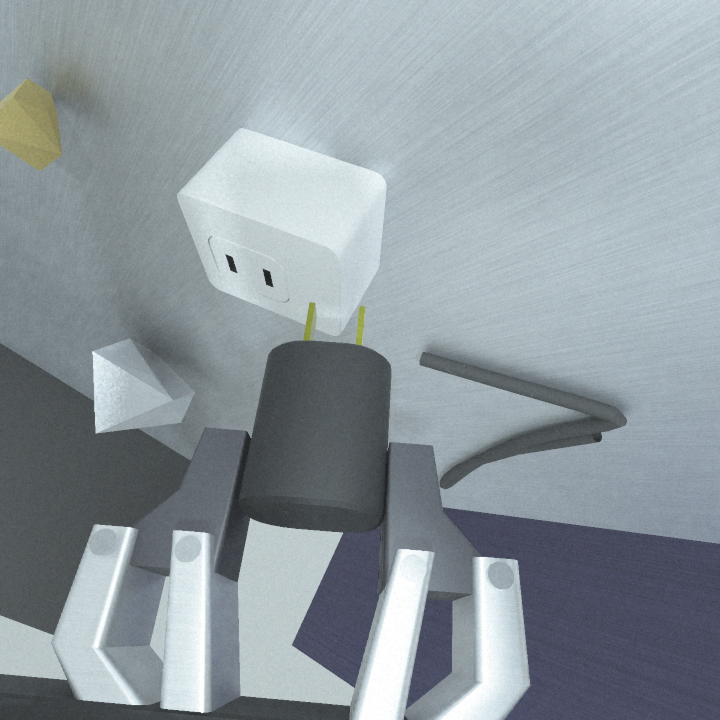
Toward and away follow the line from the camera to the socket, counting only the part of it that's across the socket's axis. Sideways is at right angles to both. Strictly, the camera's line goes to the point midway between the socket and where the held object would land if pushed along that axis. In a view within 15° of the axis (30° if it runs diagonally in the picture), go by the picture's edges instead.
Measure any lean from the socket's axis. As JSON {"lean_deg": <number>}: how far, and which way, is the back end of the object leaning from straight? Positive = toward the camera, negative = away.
{"lean_deg": 9.6}

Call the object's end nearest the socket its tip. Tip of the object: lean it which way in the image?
Right

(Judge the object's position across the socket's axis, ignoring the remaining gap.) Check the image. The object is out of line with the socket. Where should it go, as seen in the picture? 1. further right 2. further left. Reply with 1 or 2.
2

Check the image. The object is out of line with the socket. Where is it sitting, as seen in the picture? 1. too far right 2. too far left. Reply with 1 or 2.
1

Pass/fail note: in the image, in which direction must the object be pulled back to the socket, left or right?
Left

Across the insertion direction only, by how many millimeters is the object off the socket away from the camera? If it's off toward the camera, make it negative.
-24.9 mm
